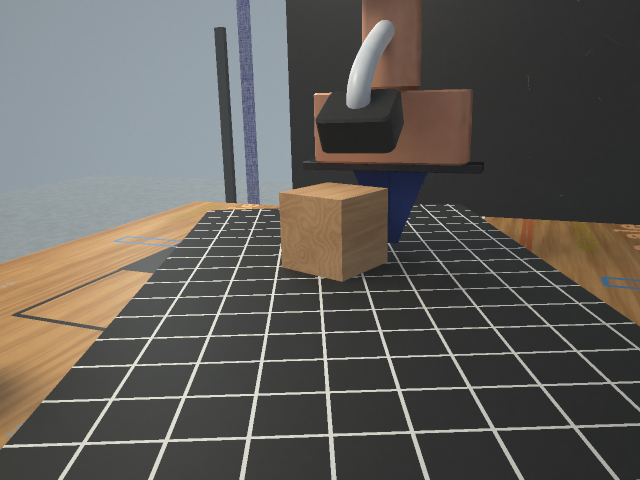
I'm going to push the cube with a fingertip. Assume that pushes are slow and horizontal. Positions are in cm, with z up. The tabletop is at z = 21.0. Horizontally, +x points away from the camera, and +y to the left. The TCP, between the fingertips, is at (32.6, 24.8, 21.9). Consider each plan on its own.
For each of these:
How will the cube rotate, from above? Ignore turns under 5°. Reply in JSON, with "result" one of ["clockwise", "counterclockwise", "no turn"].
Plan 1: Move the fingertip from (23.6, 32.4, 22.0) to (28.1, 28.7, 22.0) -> {"result": "counterclockwise"}
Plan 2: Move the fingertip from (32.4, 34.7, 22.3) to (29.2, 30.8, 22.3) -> {"result": "counterclockwise"}
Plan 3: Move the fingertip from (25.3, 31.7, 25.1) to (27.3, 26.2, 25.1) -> {"result": "counterclockwise"}
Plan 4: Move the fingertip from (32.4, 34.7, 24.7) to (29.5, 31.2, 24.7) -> {"result": "counterclockwise"}
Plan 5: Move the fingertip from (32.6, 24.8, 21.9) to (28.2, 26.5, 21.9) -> {"result": "clockwise"}
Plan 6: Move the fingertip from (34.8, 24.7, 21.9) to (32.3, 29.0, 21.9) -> {"result": "counterclockwise"}
